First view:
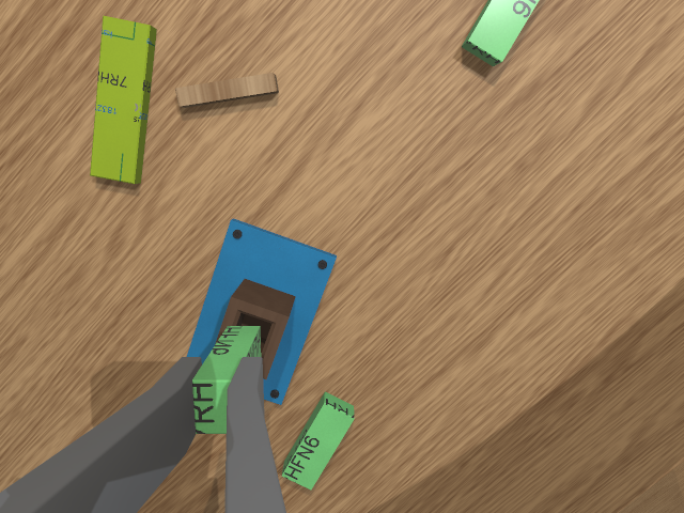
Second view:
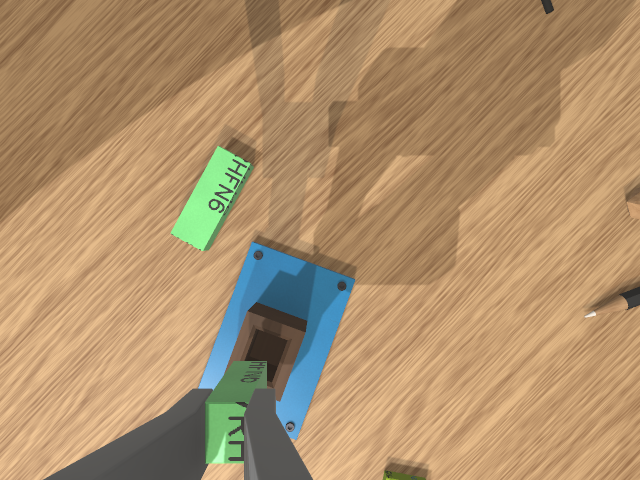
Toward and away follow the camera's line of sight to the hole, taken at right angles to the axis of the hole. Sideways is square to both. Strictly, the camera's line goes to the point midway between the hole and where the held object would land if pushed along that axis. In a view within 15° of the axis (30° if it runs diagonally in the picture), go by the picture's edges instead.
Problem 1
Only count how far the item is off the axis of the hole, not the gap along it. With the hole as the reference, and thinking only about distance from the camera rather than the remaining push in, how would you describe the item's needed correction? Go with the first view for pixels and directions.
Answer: Further from the camera
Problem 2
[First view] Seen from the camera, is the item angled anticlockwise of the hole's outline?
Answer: Yes
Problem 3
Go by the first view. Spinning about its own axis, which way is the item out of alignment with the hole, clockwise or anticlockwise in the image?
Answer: It's out anticlockwise.
